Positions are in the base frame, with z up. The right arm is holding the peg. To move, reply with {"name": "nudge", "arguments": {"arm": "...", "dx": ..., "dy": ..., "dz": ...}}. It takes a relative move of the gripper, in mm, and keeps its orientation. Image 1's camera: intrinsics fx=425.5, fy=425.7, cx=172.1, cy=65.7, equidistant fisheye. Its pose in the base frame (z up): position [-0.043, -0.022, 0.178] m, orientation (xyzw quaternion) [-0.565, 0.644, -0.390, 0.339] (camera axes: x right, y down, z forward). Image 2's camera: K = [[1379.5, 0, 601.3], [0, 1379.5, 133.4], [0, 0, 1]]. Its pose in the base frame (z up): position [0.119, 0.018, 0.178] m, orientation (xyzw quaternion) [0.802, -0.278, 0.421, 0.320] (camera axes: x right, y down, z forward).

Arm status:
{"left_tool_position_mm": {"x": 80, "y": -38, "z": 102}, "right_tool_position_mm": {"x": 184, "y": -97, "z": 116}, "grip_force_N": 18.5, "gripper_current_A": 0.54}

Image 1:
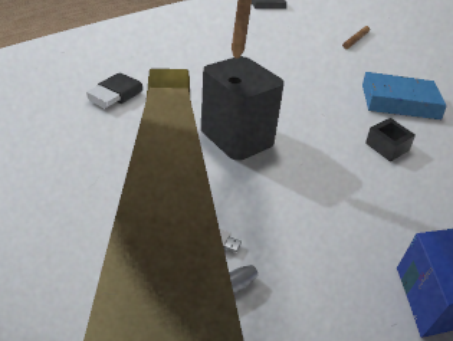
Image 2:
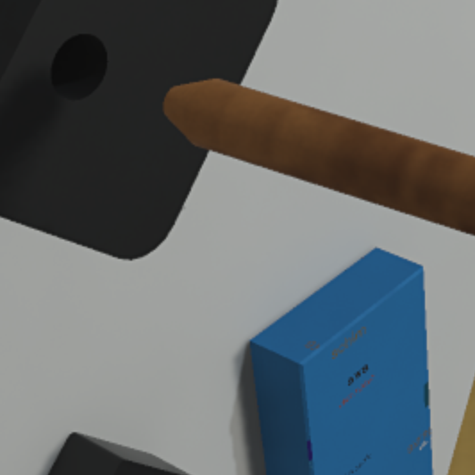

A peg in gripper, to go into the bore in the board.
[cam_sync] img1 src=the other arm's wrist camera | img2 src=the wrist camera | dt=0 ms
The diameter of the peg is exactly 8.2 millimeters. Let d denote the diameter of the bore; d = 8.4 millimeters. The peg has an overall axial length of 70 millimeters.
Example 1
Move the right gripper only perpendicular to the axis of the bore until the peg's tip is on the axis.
{"name": "nudge", "arguments": {"arm": "right", "dx": 0, "dy": 0, "dz": 0}}
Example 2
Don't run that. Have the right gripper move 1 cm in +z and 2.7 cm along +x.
{"name": "nudge", "arguments": {"arm": "right", "dx": 27, "dy": 0, "dz": 10}}
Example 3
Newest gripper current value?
0.54 A
